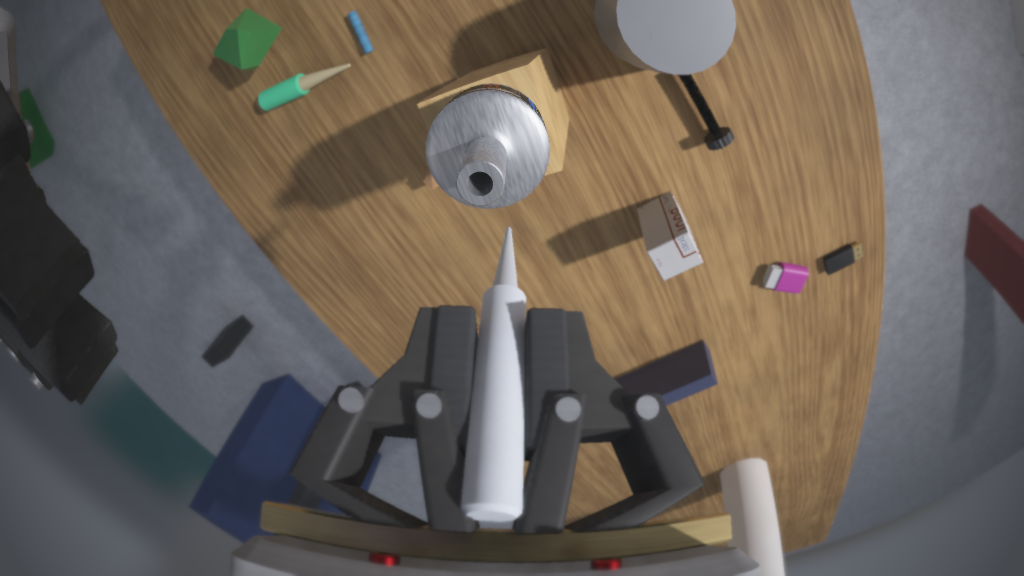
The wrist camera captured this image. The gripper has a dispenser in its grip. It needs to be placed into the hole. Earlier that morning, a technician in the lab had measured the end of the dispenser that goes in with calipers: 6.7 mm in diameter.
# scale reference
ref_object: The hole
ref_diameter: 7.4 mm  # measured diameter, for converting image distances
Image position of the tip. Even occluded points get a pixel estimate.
[508, 229]

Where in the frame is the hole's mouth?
[480, 184]

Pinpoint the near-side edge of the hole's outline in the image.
[481, 171]

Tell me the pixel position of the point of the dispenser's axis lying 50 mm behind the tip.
[499, 381]

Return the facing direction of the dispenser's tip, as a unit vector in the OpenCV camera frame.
[0.03, -0.70, 0.71]

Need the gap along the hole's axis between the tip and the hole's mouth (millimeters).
4.4 mm

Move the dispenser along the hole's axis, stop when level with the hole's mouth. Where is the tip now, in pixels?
[509, 222]

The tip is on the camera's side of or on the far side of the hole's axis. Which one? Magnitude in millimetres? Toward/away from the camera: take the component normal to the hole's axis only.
Far side, 10.9 mm

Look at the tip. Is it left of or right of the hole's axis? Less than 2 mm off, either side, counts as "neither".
Right

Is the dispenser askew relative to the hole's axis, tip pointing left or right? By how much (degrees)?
0°

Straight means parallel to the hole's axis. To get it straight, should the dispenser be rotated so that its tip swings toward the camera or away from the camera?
Away from the camera

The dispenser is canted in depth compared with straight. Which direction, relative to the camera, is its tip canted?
Toward the camera
